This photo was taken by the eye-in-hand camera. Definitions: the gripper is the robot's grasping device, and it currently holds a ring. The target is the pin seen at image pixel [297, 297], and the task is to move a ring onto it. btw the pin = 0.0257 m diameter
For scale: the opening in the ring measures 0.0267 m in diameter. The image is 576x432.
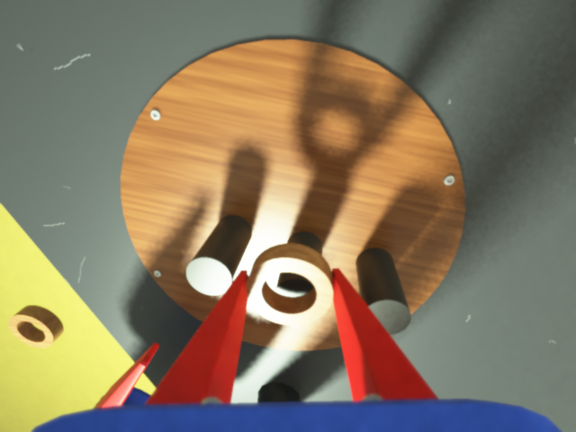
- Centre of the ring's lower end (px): [291, 276]
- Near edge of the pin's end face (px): [300, 279]
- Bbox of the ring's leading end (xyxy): [251, 242, 331, 306]
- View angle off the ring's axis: 40°
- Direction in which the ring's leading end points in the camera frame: [0.09, -0.47, 0.88]
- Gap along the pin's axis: 5 mm
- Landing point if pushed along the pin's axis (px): [292, 270]
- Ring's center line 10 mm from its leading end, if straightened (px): [288, 289]
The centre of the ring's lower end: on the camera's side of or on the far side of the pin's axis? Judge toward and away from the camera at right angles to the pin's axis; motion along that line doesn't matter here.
Camera's side
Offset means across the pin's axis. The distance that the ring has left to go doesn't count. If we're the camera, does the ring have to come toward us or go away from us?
away from us
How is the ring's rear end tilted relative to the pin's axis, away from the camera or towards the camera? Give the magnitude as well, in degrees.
2° away
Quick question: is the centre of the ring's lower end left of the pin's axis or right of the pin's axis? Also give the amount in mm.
5 mm left
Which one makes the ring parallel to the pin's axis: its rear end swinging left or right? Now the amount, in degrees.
1° left
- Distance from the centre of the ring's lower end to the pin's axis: 19 mm
